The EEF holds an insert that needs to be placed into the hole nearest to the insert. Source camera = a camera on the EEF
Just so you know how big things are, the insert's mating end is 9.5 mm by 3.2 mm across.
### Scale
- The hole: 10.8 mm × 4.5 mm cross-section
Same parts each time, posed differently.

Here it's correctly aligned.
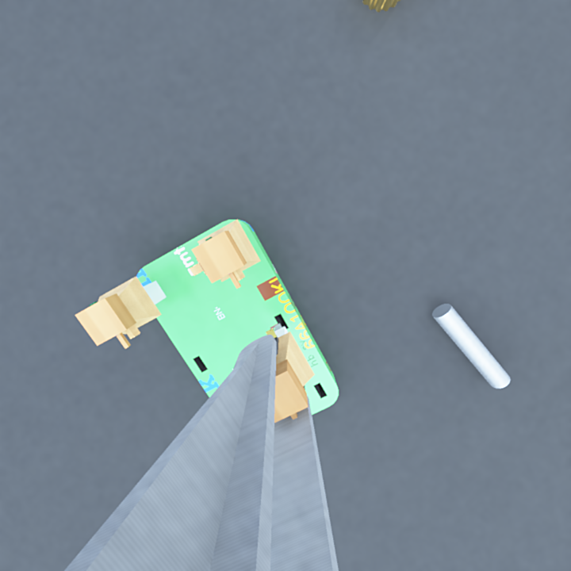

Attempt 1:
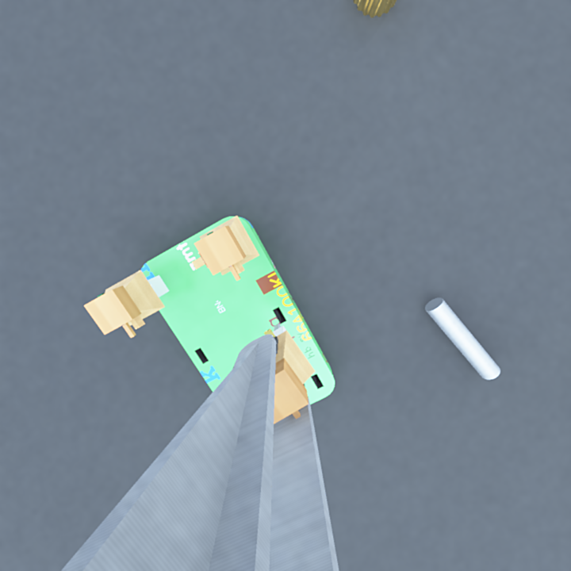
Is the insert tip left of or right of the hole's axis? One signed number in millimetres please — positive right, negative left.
+1
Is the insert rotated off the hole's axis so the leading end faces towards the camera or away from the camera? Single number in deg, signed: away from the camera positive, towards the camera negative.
0
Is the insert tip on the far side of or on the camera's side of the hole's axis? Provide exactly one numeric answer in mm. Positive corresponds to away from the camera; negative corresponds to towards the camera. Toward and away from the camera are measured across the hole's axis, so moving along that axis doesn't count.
+2

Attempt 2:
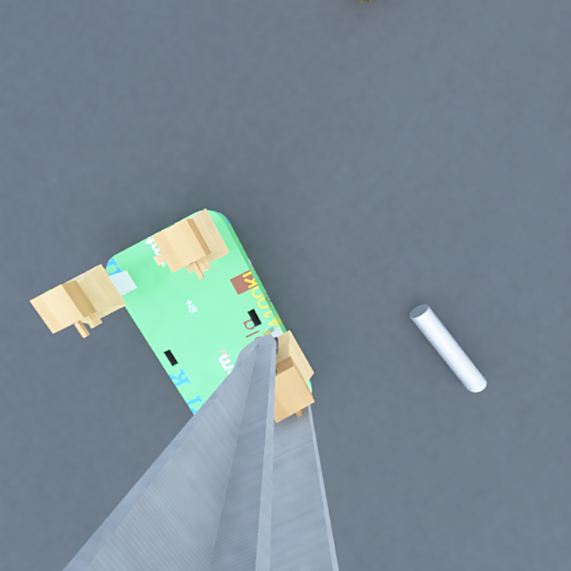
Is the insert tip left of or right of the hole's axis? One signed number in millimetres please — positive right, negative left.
+14
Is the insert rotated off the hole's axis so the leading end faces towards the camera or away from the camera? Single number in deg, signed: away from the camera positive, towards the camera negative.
+4
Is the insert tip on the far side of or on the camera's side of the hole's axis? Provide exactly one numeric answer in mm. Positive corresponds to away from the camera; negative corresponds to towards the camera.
+4

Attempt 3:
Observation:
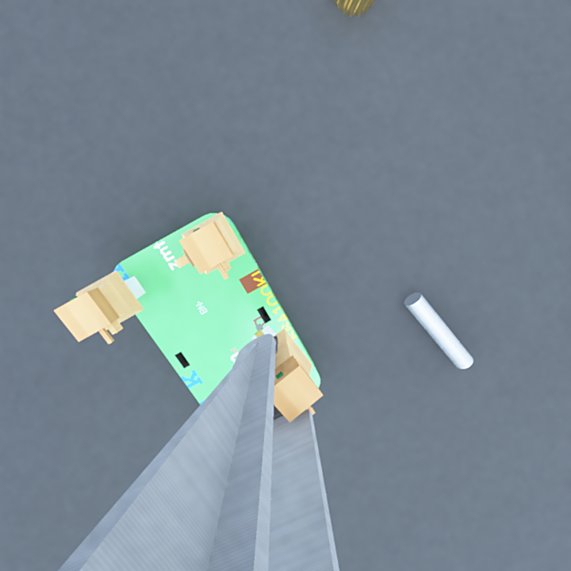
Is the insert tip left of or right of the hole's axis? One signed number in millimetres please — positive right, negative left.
-2
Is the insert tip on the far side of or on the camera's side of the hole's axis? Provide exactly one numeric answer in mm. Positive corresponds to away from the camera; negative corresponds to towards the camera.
+3
